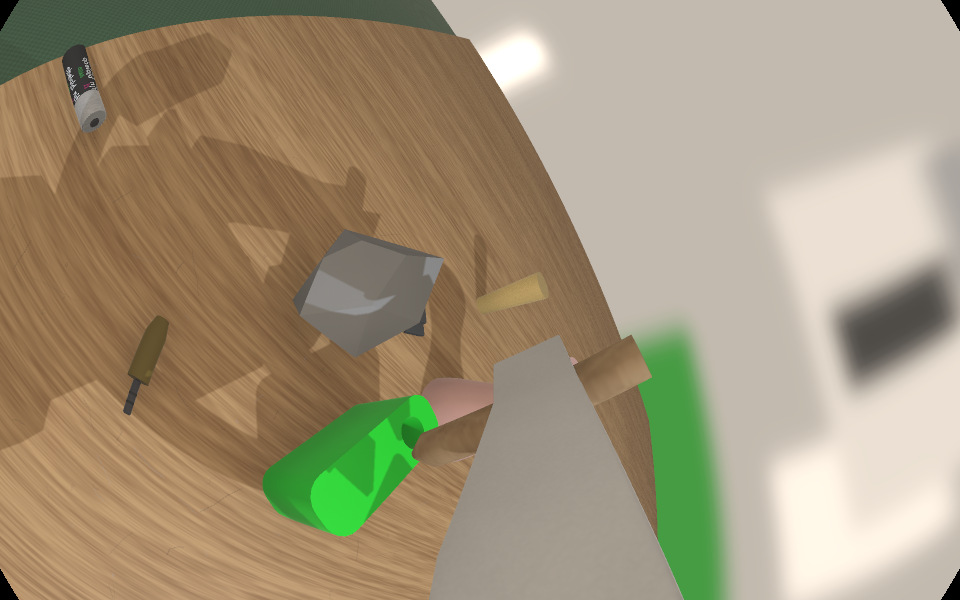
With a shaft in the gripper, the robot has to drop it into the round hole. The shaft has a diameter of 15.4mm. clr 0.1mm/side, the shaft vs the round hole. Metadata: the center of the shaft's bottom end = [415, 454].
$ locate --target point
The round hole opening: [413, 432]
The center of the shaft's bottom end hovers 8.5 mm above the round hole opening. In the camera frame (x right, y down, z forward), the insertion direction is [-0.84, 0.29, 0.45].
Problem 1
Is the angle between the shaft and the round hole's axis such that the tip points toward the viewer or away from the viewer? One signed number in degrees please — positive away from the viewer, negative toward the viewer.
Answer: -1
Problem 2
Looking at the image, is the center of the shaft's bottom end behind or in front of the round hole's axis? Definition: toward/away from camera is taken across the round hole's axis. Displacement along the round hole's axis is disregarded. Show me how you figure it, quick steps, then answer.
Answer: Tip at [415, 454], round hole at [413, 432]
Gap along the axis ≈ 8.5 mm
Pushed straight in, it lands at [401, 455]
Its miss has a component of 14.0 px toward the viewer
Scale that way ≈ 1.52 px/mm
Offset = 14.0 / 1.52 = 9.2 mm
Answer: In front
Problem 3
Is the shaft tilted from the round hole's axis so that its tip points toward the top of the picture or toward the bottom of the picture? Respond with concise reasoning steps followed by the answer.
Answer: Tip at [415, 454]
50 mm back along its center line: [516, 416]
If it were straight, that would be at [522, 446]
The difference has a component of 31.2 px toward the top of the picture
At about 2.79 px/mm, that's 31.2 / 2.79 = 11.2 mm
Its back end leans asin(11.2 / 50) = 13° that way, so its tip points toward the bottom of the picture
Answer: Down
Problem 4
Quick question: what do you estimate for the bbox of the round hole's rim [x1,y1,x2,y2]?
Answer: [401, 416, 424, 449]
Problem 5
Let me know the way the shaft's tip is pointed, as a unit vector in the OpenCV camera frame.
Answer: [-0.80, 0.49, 0.34]
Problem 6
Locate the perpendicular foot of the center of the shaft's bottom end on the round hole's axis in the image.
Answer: [427, 431]
